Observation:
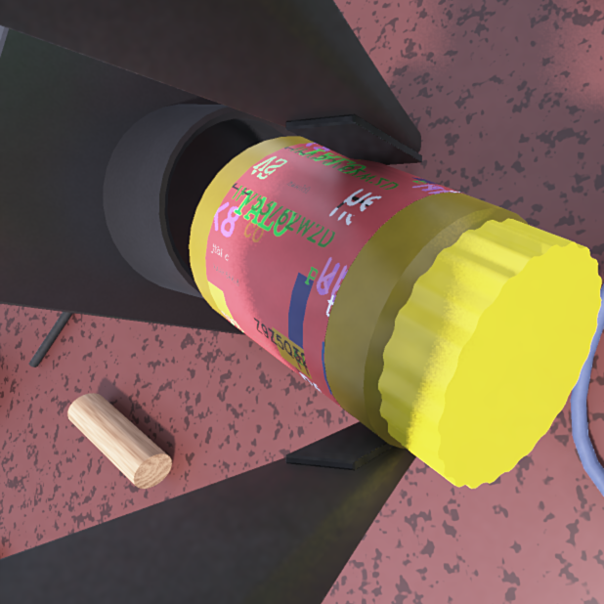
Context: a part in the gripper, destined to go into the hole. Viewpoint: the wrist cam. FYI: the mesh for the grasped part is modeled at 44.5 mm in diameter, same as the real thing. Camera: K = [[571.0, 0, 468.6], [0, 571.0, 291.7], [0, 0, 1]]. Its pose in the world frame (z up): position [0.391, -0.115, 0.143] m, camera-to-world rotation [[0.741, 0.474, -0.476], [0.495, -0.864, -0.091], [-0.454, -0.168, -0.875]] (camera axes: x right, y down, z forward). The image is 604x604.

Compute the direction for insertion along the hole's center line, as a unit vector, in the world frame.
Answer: [-0.95, -0.32, 0.00]
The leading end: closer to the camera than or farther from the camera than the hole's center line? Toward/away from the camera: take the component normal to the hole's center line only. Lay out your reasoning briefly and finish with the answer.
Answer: Leading end at [284, 234], hole at [254, 209]
Gap along the axis ≈ 31.3 mm
Pushed straight in, it lands at [196, 219]
Its miss has a component of 56.1 px closer to the camera
Scale that way ≈ 3.27 px/mm
Offset = 56.1 / 3.27 = 17.2 mm
Answer: closer
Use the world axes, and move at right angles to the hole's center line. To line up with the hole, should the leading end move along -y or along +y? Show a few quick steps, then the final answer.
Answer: Move down in the image ≈ -5.0 mm, along [0.32, -0.93, -0.16]
Move farther from the camera ≈ 17.2 mm, along [-0.05, 0.15, -0.99]
y: -5.0 × -0.93 + 17.2 × 0.15 = 7.2 mm
Answer: +y
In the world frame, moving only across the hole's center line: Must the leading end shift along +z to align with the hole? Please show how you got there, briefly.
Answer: Move down in the image ≈ -5.0 mm, along [0.32, -0.93, -0.16]
Move farther from the camera ≈ 17.2 mm, along [-0.05, 0.15, -0.99]
z: -5.0 × -0.16 + 17.2 × -0.99 = -16.2 mm
Answer: no
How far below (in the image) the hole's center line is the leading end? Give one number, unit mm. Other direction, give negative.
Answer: 5.0
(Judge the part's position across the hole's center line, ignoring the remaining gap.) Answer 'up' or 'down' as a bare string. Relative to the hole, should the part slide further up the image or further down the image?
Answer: up
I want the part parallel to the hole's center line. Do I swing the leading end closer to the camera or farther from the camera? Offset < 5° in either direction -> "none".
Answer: closer
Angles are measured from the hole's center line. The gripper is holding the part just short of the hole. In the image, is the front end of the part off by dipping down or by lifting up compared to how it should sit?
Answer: up
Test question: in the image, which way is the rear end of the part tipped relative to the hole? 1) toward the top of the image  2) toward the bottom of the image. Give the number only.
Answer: 2
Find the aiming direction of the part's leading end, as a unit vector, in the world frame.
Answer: [-0.99, -0.10, -0.08]
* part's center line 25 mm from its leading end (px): [354, 272]
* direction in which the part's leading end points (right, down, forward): [-0.75, -0.37, 0.55]
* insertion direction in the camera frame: [-0.86, -0.17, 0.48]
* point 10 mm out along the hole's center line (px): [279, 212]
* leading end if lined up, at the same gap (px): [339, 221]
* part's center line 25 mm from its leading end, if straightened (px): [370, 248]
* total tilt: 14°
